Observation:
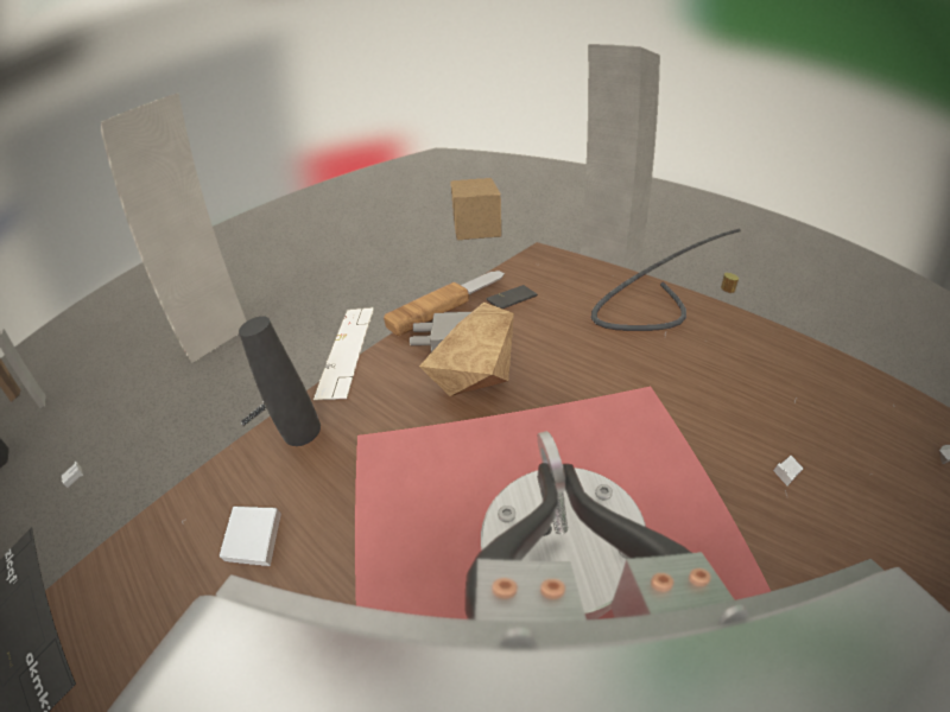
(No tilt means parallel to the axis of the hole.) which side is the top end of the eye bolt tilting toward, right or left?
left

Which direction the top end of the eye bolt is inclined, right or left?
It is inclined to the left.

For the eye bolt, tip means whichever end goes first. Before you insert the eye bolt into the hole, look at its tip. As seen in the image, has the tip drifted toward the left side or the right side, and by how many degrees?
The right side, 14 degrees

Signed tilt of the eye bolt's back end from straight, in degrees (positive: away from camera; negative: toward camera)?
+11°

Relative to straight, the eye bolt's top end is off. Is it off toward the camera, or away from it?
away

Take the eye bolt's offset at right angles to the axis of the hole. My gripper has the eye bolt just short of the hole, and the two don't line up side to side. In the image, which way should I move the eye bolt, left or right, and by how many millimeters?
Left, 6.1 mm

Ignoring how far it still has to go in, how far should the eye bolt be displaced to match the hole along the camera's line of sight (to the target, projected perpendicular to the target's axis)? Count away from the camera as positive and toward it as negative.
+2.4 mm
